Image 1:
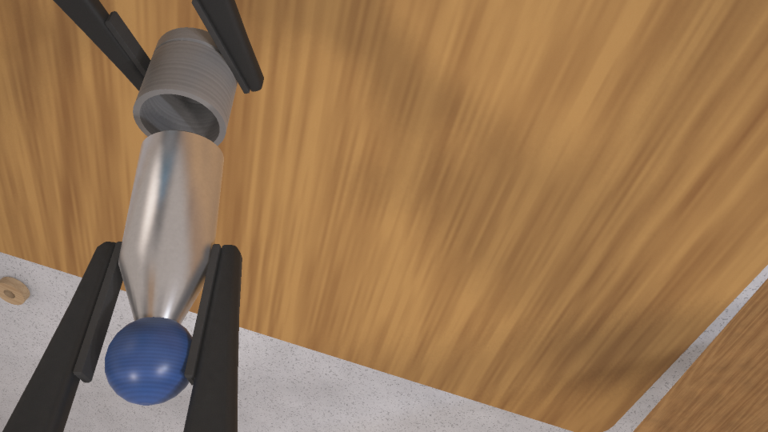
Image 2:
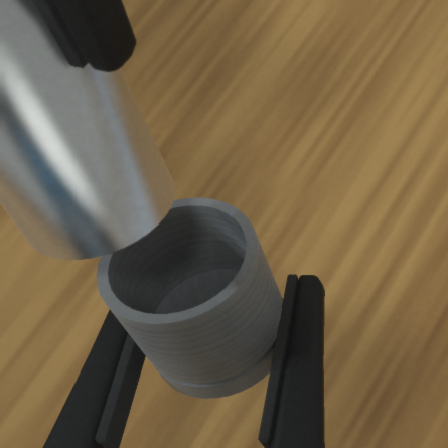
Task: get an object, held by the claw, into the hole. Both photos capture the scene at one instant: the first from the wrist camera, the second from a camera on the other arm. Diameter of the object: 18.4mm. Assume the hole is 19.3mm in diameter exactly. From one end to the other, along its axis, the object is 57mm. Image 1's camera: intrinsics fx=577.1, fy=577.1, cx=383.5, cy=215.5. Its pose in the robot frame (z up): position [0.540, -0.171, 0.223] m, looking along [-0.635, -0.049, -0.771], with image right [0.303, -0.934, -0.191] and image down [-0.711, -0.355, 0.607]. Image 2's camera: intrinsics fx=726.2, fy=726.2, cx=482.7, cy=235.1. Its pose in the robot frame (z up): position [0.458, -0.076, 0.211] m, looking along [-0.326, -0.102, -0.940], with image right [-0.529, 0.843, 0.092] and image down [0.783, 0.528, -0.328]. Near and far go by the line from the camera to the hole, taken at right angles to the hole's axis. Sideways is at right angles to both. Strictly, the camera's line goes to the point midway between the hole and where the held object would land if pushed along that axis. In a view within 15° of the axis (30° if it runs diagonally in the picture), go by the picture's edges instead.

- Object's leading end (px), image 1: (183, 153)
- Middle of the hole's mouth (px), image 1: (180, 122)
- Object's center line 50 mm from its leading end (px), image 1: (151, 367)
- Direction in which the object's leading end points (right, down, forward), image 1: [-0.05, -0.87, 0.50]
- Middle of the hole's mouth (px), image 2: (177, 256)
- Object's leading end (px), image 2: (103, 209)
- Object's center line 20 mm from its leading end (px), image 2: (26, 77)
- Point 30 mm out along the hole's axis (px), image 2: (86, 97)
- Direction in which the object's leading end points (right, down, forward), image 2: [0.04, 0.69, 0.72]
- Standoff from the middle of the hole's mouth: 12.6 mm
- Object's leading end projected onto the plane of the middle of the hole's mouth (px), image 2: (140, 266)
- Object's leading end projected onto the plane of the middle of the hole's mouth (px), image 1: (194, 114)

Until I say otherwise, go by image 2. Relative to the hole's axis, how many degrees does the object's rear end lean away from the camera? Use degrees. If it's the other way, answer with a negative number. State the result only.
6

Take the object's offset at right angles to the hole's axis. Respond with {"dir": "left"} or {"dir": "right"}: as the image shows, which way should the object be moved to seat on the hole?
{"dir": "right"}

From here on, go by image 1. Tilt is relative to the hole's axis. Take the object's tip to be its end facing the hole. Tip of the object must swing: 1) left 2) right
2

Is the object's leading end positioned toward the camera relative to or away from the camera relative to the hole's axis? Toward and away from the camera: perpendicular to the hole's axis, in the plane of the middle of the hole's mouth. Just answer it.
Toward

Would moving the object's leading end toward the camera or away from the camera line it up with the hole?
Away
